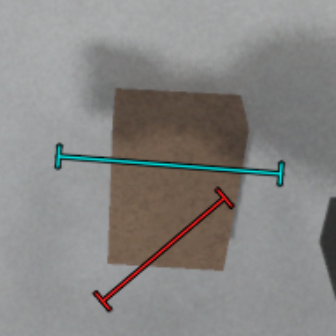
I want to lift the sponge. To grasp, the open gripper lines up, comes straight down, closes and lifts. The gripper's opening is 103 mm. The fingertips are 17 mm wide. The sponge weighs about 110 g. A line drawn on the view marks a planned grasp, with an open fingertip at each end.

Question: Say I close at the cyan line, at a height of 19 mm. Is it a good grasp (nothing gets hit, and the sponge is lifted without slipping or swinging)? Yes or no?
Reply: Yes
